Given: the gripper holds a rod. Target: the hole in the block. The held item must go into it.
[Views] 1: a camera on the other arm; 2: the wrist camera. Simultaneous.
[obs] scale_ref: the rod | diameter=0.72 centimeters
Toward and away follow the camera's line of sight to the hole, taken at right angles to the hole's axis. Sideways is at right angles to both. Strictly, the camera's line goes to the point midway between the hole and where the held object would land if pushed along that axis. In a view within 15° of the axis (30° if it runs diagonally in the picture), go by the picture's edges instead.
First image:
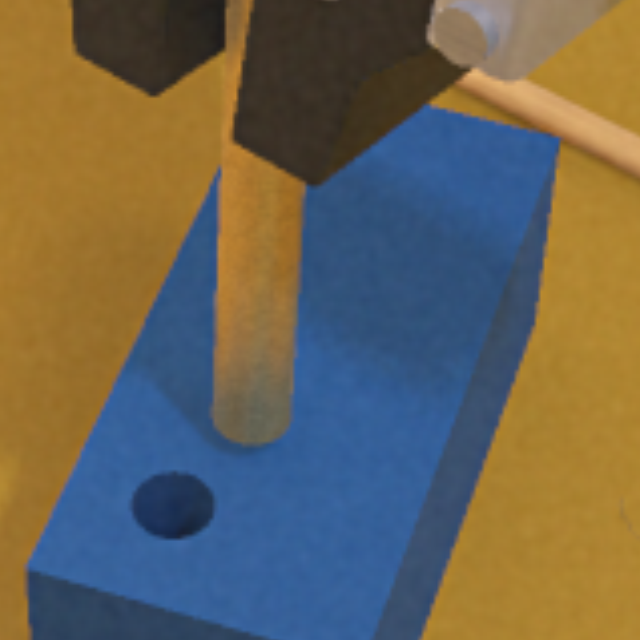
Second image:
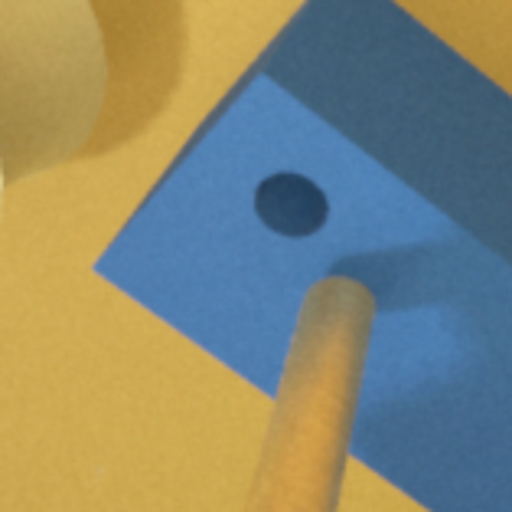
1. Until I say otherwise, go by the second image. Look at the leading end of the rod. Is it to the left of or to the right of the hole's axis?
Right

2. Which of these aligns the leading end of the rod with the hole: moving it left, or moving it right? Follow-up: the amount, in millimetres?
Left, 8.3 mm

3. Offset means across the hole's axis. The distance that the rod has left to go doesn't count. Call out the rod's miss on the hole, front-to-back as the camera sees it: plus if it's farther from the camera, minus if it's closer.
+6.5 mm

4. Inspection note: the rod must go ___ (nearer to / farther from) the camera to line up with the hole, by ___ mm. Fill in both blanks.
Nearer to, 6.5 mm

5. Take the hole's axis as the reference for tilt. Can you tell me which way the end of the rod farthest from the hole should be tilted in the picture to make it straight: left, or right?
Left

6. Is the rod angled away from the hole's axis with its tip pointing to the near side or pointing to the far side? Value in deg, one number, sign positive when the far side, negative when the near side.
-1

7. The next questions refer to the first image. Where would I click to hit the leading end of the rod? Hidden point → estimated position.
[251, 424]

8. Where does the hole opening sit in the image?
[173, 505]

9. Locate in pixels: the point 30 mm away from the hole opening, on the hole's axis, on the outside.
[172, 280]

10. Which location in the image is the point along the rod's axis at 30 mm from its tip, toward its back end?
[263, 170]

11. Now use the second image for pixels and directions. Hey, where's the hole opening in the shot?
[291, 205]

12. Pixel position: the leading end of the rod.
[341, 298]

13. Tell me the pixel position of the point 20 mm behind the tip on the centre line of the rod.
[299, 475]

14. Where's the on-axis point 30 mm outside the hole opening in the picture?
[160, 454]

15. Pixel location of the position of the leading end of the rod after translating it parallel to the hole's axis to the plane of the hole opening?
[345, 287]

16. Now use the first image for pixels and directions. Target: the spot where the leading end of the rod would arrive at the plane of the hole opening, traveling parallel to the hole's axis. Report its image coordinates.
[250, 435]

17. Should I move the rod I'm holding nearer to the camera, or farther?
I should move it nearer.

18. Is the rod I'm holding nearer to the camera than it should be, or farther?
It's farther than it should be.
